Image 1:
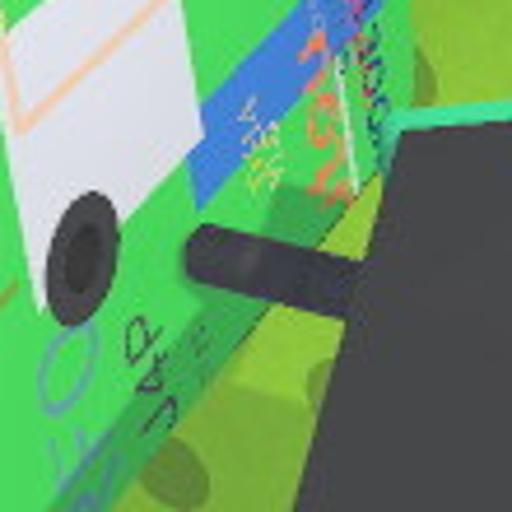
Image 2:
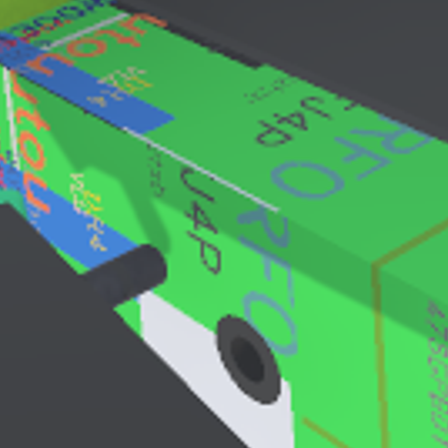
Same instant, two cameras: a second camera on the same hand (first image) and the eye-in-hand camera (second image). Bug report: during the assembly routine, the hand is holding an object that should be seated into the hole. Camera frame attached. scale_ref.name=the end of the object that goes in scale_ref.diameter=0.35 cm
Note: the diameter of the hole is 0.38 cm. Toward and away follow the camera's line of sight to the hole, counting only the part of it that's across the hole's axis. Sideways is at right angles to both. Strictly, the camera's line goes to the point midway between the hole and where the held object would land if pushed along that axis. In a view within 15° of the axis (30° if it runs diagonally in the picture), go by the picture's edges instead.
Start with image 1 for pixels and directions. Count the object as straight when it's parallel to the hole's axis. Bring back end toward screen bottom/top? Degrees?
Toward screen top, 3°
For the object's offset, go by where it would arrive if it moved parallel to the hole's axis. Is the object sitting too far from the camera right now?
Yes
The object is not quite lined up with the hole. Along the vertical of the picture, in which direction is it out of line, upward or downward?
Upward
